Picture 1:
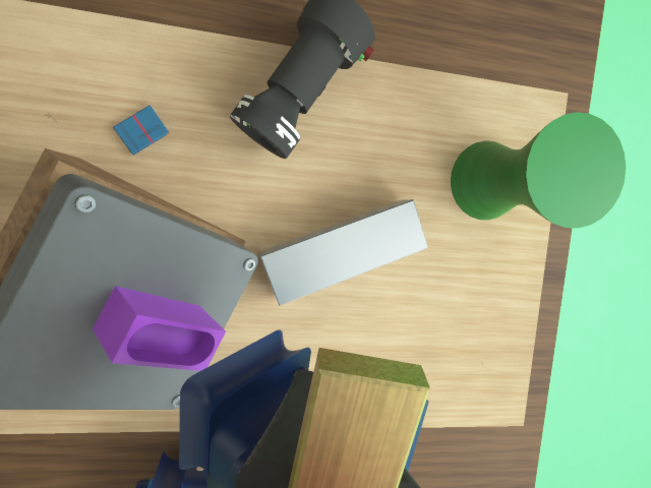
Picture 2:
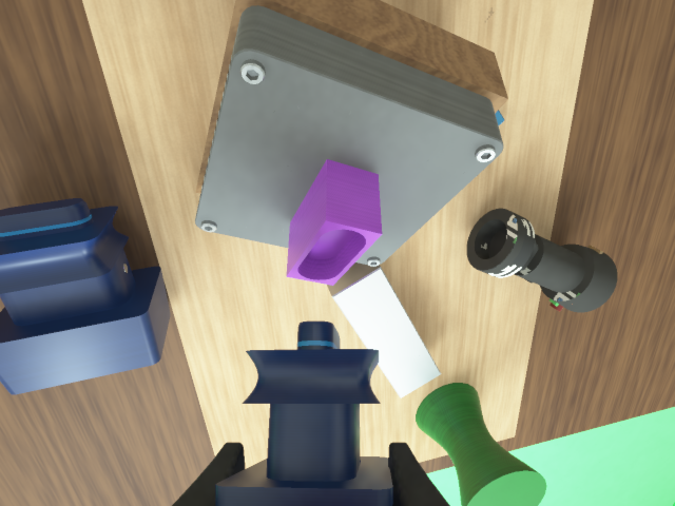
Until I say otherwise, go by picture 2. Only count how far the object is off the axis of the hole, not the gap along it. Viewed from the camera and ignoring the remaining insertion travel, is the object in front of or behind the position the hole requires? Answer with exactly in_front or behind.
behind
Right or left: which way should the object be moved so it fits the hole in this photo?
right
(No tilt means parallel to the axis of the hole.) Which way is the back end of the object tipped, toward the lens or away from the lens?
Away from the lens
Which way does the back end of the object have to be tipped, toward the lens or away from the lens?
Toward the lens
